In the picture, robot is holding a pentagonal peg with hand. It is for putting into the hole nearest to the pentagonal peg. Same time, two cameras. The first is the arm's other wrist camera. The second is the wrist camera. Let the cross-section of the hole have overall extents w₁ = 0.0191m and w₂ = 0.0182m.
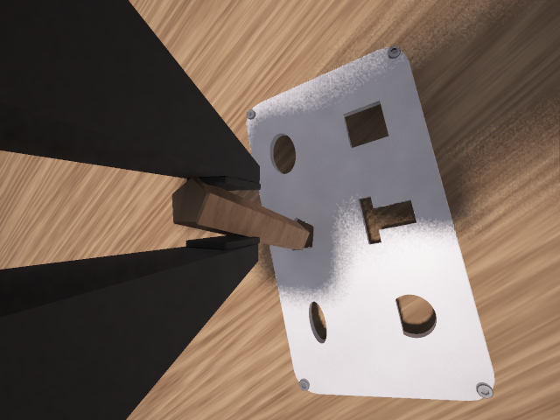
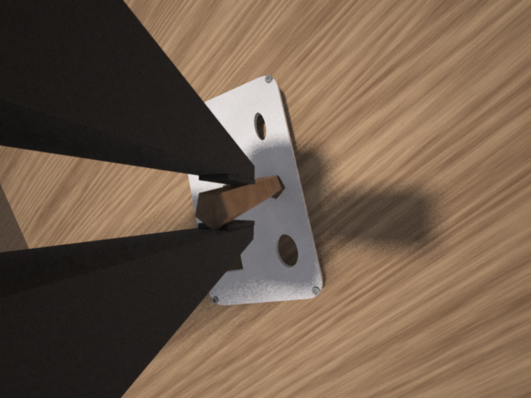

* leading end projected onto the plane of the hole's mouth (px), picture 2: [273, 185]
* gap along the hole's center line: 4.8 mm
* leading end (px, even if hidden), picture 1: [296, 236]
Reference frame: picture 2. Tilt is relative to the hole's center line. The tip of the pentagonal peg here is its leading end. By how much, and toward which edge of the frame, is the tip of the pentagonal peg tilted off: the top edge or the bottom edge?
10° toward the top edge
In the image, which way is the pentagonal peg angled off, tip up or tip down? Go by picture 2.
Tip up
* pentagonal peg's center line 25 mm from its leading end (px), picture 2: [260, 189]
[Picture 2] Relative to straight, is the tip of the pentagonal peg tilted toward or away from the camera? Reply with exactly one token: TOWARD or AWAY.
AWAY
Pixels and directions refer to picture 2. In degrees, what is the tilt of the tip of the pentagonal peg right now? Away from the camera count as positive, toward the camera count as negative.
+5°
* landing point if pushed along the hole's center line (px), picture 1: [299, 236]
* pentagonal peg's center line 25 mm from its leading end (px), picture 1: [275, 230]
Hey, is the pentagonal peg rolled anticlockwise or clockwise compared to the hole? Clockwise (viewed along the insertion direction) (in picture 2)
clockwise
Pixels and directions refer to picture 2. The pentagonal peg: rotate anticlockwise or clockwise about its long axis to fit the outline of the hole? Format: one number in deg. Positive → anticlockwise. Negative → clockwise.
13
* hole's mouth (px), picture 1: [299, 235]
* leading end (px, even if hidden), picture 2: [271, 185]
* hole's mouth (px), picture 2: [273, 186]
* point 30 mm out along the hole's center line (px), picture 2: [258, 183]
